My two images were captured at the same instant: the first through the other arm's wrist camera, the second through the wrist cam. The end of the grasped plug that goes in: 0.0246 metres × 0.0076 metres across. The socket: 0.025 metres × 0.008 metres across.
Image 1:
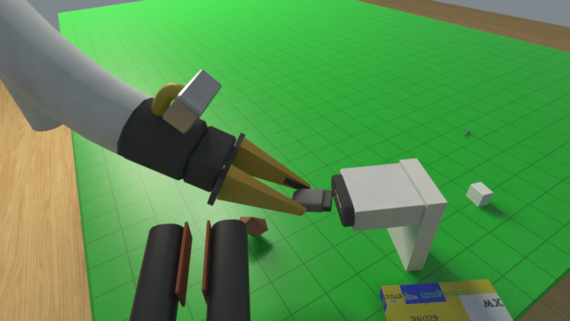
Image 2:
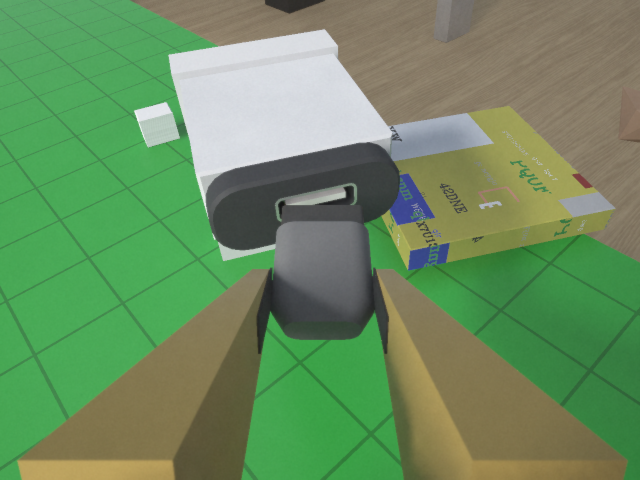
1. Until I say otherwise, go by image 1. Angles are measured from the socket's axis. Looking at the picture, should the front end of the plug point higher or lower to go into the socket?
higher
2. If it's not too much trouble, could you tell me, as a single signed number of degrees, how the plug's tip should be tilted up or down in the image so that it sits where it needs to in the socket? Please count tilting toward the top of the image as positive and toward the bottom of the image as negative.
+7°
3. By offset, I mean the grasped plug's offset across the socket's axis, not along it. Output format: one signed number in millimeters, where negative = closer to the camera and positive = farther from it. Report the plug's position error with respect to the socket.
-0.7
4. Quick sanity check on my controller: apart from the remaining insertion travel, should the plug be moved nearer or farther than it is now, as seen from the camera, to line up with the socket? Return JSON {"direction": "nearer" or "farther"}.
{"direction": "farther"}
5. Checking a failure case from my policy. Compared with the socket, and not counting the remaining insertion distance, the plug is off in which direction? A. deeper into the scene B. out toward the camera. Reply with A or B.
B
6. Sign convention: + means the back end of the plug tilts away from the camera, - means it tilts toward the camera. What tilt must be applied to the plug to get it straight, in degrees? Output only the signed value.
-16
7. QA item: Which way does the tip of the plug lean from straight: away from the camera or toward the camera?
The tip leans 16° toward the camera.
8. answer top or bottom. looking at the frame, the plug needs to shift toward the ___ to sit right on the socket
bottom
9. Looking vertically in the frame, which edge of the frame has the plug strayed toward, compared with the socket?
The top edge
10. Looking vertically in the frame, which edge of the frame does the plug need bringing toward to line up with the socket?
The bottom edge
